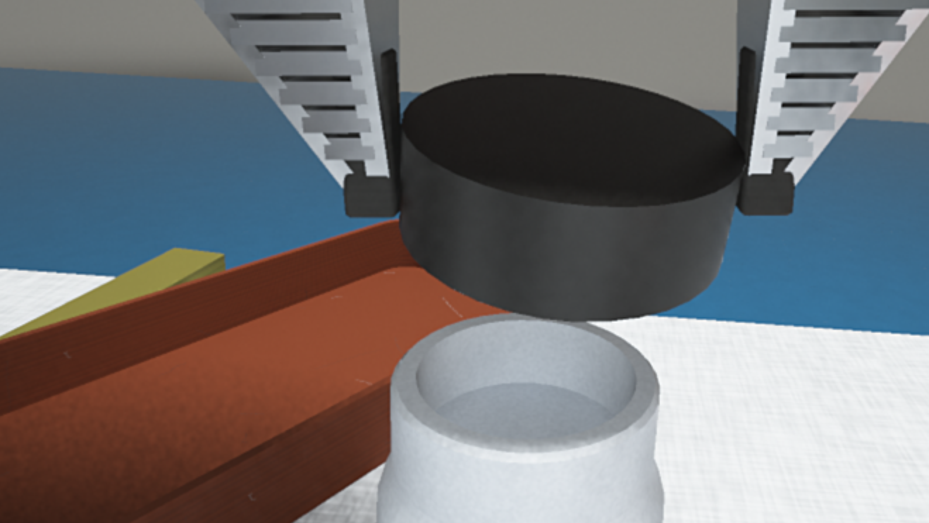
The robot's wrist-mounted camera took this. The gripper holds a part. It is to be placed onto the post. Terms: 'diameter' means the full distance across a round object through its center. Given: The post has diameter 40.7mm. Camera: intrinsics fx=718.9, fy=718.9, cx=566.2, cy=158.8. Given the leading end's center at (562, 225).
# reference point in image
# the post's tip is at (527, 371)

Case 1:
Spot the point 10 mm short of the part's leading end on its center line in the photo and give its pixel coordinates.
(570, 164)
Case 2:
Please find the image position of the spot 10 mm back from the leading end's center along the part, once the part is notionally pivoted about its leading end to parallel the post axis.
(565, 159)
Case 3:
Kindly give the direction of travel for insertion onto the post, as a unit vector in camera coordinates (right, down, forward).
[-0.05, 0.97, 0.25]
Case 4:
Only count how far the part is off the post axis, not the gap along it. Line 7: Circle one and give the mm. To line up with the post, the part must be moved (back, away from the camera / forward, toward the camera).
Forward, toward the camera, 3 mm
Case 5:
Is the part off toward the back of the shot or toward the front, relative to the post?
Toward the back
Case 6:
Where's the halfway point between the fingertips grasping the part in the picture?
(568, 208)
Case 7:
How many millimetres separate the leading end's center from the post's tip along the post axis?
23 mm
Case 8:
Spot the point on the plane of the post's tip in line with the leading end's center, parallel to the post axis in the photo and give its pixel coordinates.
(555, 363)
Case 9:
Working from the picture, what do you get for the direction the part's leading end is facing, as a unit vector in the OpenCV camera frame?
[-0.11, 0.91, 0.40]
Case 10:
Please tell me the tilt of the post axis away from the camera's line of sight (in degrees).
59
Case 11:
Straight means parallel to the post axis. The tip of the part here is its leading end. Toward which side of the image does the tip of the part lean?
Left
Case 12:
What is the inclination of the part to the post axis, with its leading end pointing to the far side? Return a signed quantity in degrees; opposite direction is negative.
10
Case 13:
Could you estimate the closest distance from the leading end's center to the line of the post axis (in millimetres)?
5
